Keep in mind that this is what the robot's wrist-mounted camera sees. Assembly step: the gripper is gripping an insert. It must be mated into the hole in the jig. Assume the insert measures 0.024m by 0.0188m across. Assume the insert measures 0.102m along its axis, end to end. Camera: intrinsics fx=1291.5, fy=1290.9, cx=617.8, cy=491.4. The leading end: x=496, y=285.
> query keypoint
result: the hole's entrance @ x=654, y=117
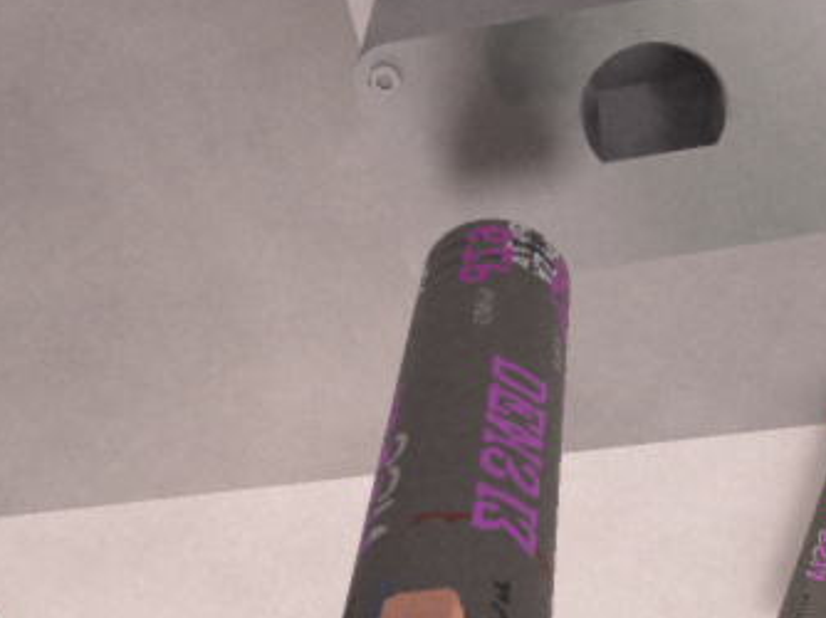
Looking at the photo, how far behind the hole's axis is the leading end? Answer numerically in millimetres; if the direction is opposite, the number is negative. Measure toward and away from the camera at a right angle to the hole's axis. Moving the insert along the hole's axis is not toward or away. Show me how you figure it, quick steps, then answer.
Leading end at x=496, y=285, hole at x=654, y=117
Gap along the axis ≈ 23.5 mm
Pushed straight in, it lands at x=500, y=214
Its miss has a component of 91.4 px away from the viewer
Scale that way ≈ 5.37 px/mm
Offset = 91.4 / 5.37 = 17.0 mm
=> 17.0
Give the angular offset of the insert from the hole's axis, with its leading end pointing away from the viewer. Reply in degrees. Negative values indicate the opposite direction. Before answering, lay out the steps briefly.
If it were straight, the insert would be seen about 32° from end-on
It's seen about 31° from end-on
Its tail end leans 32 - 31 = 1° toward the viewer, so its leading end points away from the viewer
=> 1
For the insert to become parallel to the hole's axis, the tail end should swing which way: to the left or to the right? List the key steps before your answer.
Leading end at x=496, y=285
50 mm back along its center line: x=468, y=479
If it were straight, that would be at x=486, y=485
The difference has a component of 16.8 px to the left
At about 7.58 px/mm, that's 16.8 / 7.58 = 2.2 mm
Its tail end leans asin(2.2 / 50) = 3° that way, so its leading end points to the right
=> Right
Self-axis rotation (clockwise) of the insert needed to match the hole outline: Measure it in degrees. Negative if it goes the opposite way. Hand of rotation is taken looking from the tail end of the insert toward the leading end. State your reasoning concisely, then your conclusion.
Across its leading end, its midline runs from x=424, y=295 to x=568, y=275
Matched to the hole, that would run from x=424, y=295 to x=568, y=275
So it's rolled about 0°
=> 0
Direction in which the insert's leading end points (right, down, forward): [0.00, -0.63, 0.77]
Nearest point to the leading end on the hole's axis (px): x=664, y=183
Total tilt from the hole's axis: 3°
